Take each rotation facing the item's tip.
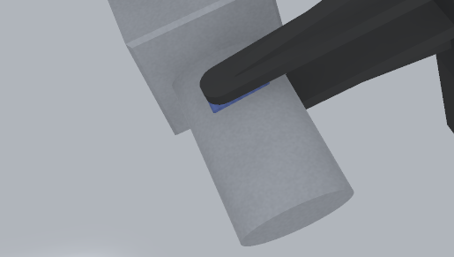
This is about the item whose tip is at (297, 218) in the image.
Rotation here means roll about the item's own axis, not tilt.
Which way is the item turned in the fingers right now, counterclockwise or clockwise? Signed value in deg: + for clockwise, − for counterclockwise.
5.0
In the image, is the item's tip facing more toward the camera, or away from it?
toward
